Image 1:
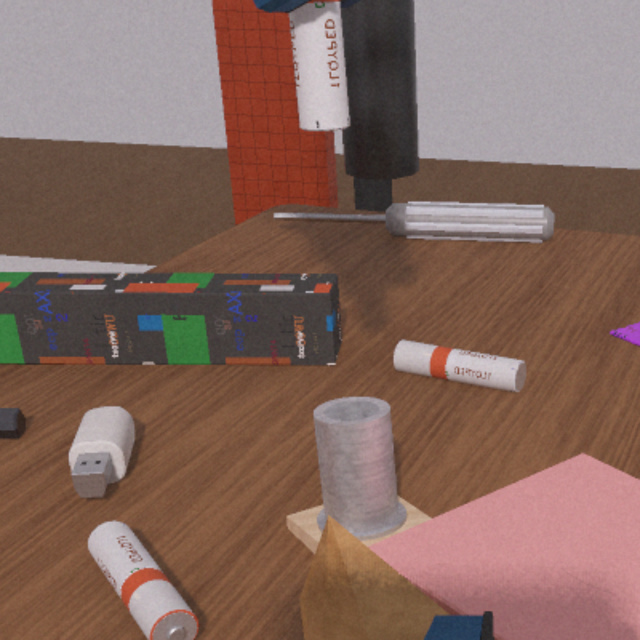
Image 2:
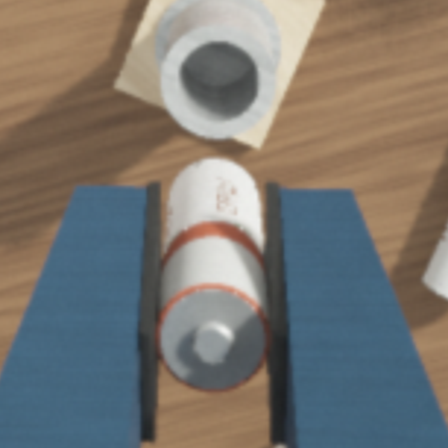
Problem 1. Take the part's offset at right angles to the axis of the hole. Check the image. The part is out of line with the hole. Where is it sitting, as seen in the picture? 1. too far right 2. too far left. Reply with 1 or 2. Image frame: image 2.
2
